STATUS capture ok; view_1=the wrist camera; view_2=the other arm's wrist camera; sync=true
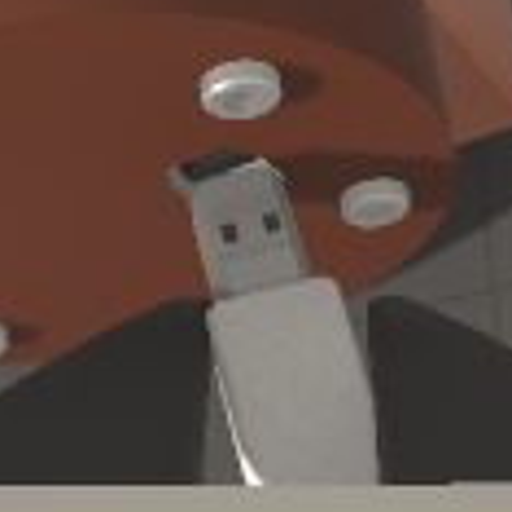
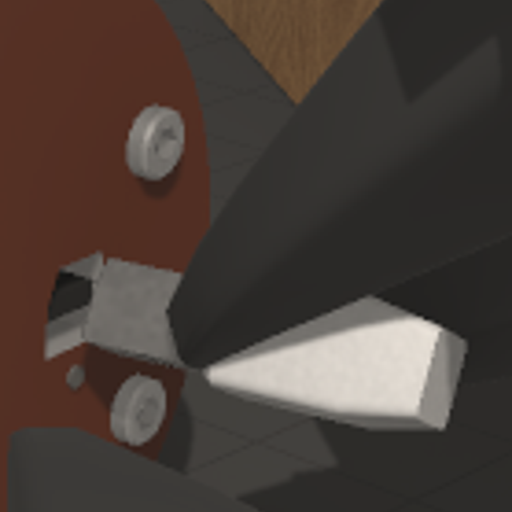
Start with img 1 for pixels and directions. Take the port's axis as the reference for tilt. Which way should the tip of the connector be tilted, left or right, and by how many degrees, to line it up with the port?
Right, 8 degrees

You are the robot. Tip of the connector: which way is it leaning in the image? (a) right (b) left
b

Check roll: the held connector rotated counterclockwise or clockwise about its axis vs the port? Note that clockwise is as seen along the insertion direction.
clockwise

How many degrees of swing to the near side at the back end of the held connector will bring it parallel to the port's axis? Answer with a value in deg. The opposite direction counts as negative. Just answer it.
-4

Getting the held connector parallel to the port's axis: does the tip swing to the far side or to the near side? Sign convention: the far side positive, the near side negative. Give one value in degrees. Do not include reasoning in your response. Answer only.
-4
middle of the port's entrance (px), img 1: (220, 175)
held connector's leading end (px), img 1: (236, 193)
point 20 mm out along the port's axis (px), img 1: (245, 395)
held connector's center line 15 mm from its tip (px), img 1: (280, 347)
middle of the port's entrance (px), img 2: (77, 303)
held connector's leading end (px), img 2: (108, 305)
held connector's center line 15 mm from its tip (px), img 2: (271, 341)
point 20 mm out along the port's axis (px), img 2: (276, 364)
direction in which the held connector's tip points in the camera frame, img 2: [-0.84, -0.23, 0.49]
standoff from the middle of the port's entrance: 2.2 mm
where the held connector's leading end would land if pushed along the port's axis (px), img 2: (87, 298)
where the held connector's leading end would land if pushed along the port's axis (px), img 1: (233, 170)

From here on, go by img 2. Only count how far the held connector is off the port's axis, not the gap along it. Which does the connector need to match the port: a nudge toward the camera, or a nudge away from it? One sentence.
It needs a nudge toward the camera.

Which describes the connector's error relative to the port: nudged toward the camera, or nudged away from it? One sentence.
It's nudged away from the camera.

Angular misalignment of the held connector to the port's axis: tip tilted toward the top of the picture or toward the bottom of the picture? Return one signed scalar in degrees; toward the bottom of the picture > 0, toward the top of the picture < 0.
4
